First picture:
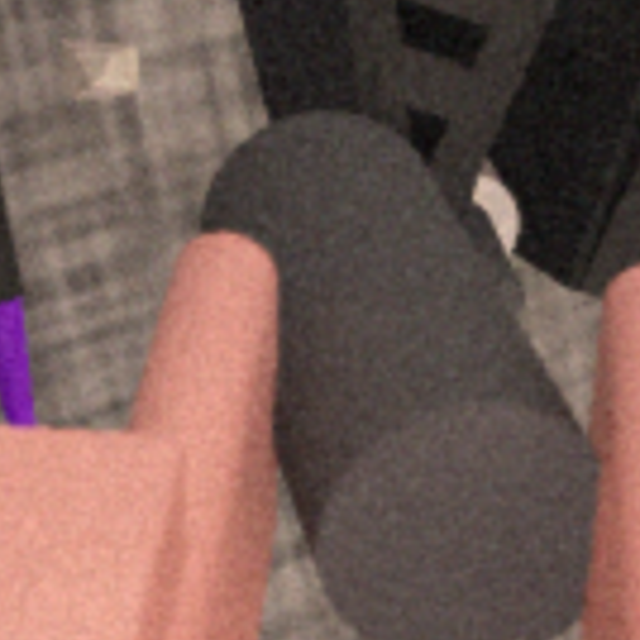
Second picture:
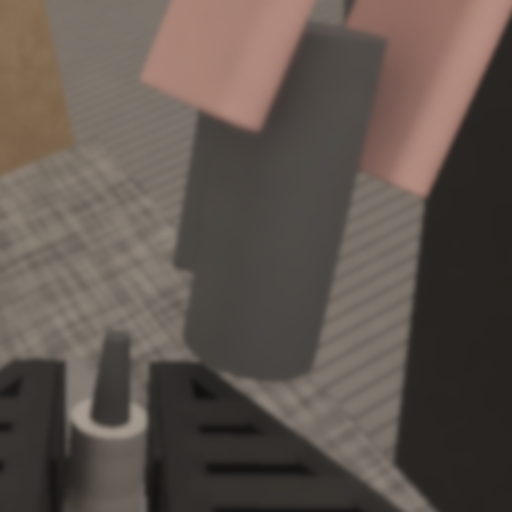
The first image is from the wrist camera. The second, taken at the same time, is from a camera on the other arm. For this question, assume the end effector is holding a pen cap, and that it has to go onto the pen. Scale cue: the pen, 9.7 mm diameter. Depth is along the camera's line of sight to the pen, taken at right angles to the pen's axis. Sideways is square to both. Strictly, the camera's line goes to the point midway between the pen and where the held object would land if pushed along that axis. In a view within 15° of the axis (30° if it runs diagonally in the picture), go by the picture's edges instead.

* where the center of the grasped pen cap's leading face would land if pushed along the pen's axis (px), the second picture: [246, 353]
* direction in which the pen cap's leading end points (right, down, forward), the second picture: [-0.15, 0.95, 0.28]
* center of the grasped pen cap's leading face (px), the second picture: [247, 348]
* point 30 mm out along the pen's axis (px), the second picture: [141, 67]
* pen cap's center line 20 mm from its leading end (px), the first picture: [395, 380]
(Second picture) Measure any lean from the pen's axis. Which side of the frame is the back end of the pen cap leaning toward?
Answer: Right
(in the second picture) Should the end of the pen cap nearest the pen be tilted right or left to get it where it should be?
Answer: right
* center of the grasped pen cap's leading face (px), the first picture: [320, 222]
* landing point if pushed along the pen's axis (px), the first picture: [318, 218]
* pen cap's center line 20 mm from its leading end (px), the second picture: [282, 174]
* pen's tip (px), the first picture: [504, 301]
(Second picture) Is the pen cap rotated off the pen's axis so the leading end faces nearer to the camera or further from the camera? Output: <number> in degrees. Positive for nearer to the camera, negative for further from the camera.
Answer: -1
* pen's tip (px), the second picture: [117, 335]
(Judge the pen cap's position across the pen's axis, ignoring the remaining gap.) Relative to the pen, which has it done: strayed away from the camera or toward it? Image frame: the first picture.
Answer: toward
